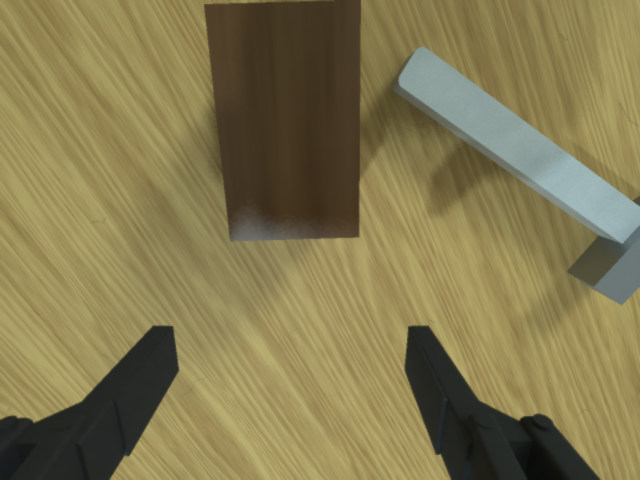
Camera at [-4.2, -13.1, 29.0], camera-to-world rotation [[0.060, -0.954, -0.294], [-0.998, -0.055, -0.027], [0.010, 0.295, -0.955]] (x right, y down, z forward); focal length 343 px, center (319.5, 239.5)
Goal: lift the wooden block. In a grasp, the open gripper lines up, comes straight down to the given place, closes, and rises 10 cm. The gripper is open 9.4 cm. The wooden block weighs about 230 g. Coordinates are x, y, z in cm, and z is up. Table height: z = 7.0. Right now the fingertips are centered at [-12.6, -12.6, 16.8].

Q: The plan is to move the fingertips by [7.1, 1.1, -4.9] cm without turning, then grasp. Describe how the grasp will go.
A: It's held firmly, and lifts cleanly.

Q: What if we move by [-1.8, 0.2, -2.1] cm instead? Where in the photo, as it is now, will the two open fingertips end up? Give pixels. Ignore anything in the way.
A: [190, 354] and [385, 353]

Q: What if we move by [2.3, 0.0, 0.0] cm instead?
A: [172, 298] and [413, 298]

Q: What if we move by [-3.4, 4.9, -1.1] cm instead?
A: [83, 392] and [286, 391]

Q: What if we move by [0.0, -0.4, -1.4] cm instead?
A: [197, 330] and [406, 330]

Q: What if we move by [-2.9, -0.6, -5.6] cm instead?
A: [226, 333] and [385, 333]

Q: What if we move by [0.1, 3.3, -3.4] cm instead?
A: [137, 303] and [325, 303]

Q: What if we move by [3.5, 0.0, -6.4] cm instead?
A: [217, 225] and [386, 226]
